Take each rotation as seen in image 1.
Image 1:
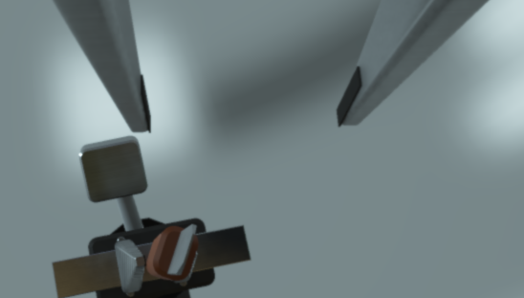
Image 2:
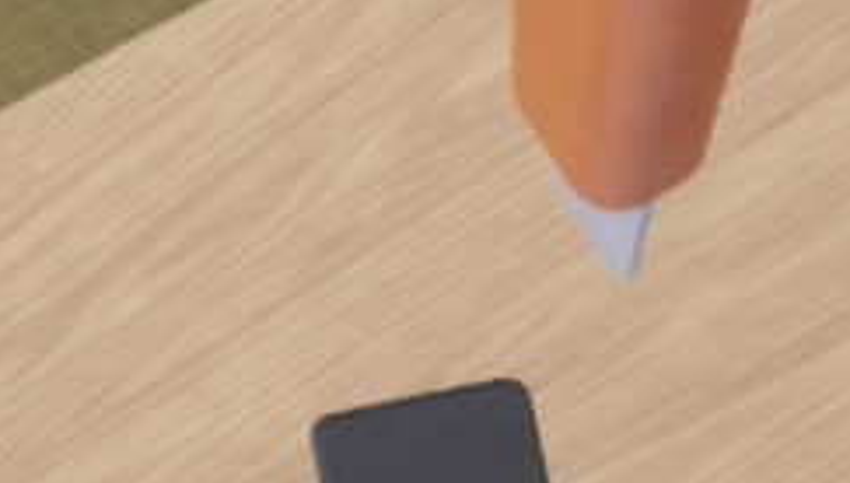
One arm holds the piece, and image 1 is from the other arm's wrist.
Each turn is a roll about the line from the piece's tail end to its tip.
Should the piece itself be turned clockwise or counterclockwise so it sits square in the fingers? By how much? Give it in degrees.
counterclockwise, 30°
